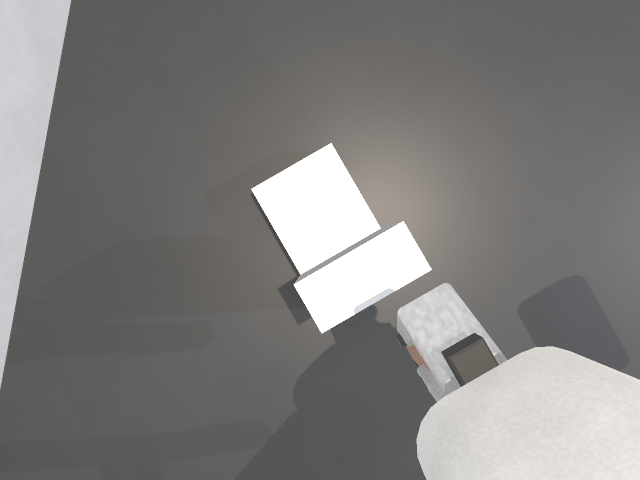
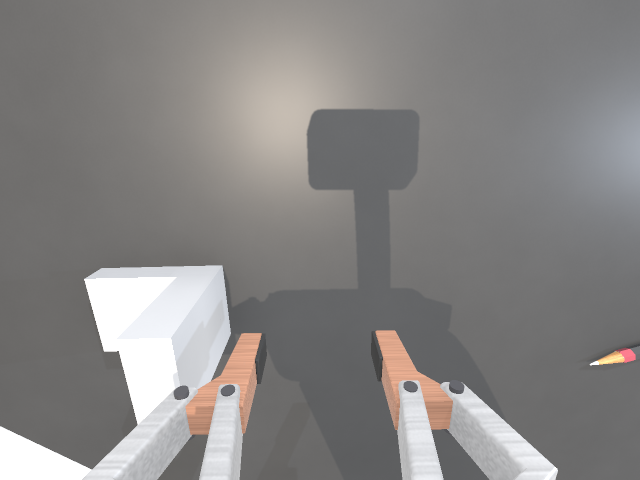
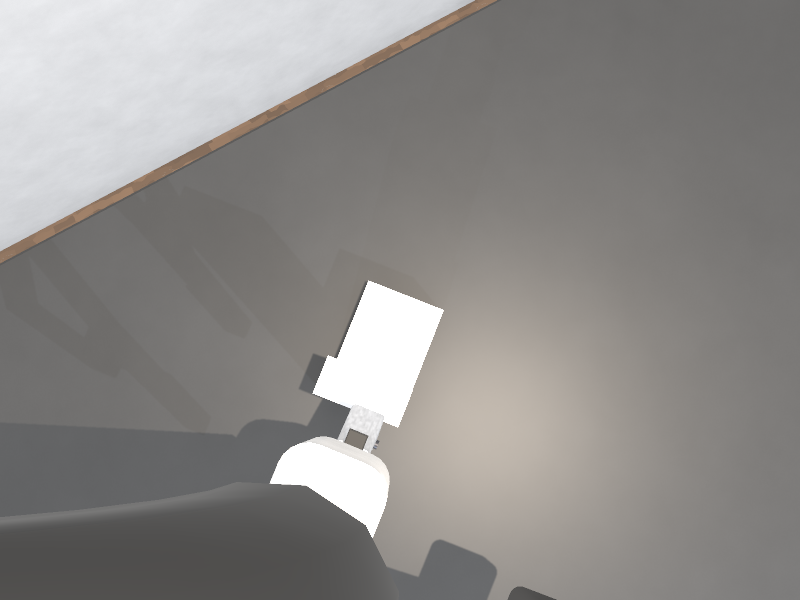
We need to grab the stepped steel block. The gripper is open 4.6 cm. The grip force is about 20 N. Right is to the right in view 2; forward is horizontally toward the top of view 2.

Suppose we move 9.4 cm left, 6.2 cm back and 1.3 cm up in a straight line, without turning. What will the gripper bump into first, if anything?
The stepped steel block
